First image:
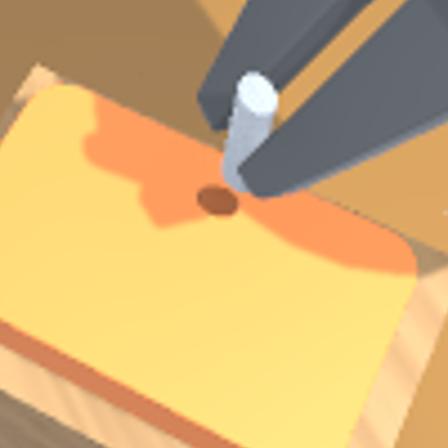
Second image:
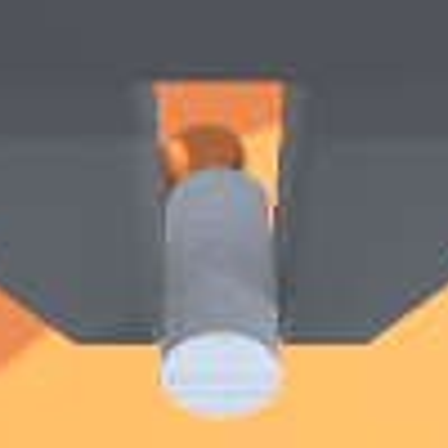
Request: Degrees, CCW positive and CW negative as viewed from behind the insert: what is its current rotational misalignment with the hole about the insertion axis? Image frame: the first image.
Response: -35°

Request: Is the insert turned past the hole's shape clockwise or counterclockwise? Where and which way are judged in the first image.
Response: clockwise

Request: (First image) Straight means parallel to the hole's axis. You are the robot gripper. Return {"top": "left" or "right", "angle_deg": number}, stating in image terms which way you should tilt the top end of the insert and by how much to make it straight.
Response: {"top": "left", "angle_deg": 2}

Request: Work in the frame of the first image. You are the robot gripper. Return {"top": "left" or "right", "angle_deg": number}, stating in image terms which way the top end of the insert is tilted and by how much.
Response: {"top": "right", "angle_deg": 2}

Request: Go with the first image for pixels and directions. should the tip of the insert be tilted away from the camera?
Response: no

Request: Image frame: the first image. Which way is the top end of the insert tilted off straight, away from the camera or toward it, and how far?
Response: Toward the camera, 5 degrees

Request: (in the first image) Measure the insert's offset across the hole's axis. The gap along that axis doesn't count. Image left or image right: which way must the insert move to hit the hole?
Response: Image left

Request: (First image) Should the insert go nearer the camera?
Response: No

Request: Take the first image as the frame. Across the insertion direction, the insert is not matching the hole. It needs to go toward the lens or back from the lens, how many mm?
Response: Back from the lens, 2 mm.
